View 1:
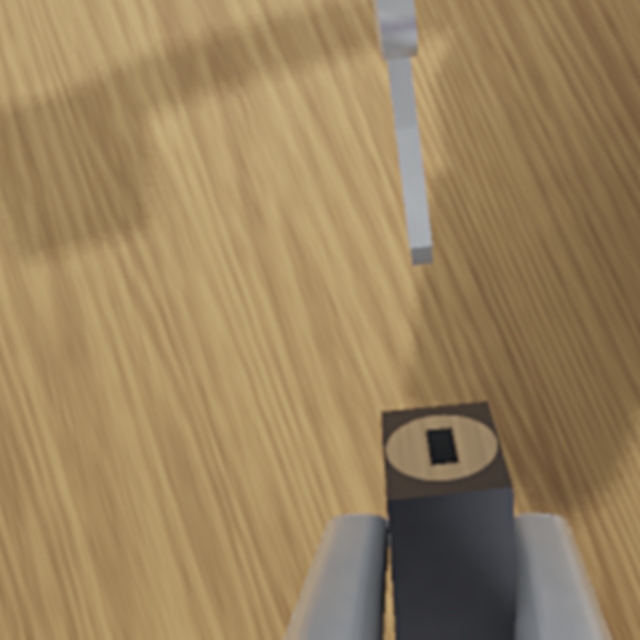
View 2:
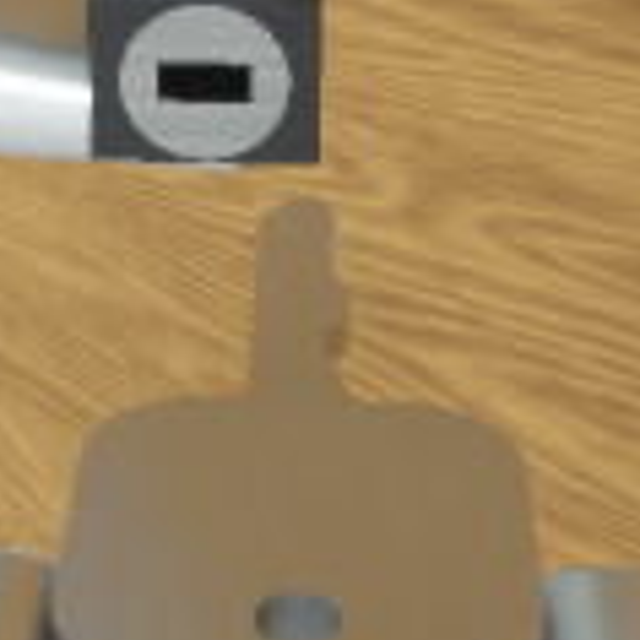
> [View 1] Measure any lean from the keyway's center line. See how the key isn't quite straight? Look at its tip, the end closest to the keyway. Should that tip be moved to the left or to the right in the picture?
Left
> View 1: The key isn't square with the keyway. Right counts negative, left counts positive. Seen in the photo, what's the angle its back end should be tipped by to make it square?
-4°
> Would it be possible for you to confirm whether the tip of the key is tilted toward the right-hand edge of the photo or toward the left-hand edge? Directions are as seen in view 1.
It is tilted toward the right-hand edge.
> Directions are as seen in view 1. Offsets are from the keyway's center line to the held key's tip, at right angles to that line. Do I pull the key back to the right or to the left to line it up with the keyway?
right
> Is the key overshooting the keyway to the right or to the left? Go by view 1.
left
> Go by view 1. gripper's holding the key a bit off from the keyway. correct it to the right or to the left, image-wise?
to the right
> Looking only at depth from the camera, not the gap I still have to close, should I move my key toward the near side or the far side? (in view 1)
Toward the near side.
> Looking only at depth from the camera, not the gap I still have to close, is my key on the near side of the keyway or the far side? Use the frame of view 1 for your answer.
It's on the far side.
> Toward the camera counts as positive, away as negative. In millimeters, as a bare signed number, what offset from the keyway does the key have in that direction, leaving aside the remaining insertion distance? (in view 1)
-8
